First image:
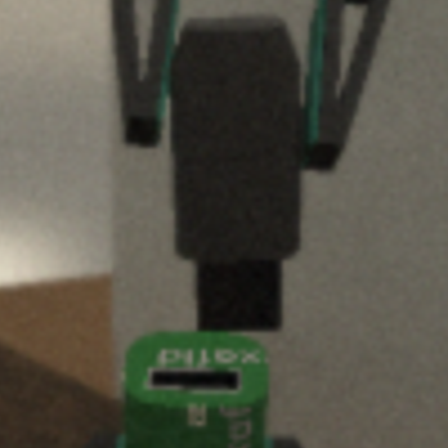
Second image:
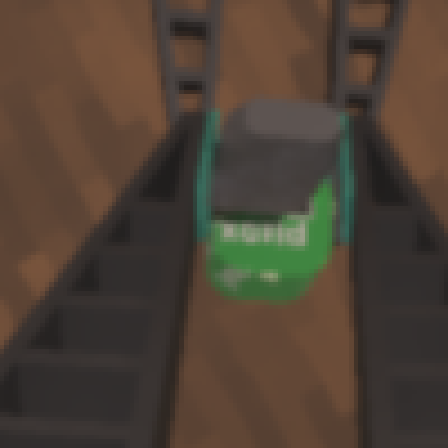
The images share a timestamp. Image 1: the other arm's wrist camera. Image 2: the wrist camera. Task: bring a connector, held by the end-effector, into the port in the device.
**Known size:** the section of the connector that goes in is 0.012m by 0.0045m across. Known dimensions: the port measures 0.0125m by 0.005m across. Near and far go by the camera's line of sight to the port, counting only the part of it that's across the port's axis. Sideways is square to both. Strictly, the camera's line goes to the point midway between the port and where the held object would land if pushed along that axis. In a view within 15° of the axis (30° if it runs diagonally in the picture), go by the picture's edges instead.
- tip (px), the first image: (239, 324)
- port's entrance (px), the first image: (194, 379)
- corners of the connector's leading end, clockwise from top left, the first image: (197, 317), (280, 316), (281, 331), (197, 333)
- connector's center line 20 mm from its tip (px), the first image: (237, 196)
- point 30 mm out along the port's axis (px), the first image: (197, 185)
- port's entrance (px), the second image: (276, 199)
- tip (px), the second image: (244, 212)
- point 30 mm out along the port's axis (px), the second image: (301, 141)
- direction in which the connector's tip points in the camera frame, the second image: [-0.16, 0.49, 0.86]
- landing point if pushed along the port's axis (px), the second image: (240, 223)
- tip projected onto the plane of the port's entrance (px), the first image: (237, 362)
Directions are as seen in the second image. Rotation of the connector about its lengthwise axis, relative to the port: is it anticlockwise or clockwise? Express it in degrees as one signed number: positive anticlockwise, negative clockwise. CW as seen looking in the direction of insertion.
0
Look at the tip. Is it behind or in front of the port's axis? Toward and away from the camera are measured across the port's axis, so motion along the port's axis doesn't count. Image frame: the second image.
in front
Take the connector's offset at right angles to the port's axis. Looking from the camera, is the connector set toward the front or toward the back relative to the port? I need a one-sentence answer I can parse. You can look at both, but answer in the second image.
It is set toward the front.
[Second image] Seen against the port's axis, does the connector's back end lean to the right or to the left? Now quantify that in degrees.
2 degrees right
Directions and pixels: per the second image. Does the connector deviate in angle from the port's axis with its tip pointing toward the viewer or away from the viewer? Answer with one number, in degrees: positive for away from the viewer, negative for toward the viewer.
-1
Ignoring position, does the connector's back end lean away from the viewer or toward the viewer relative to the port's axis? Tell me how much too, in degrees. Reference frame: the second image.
1 degree away
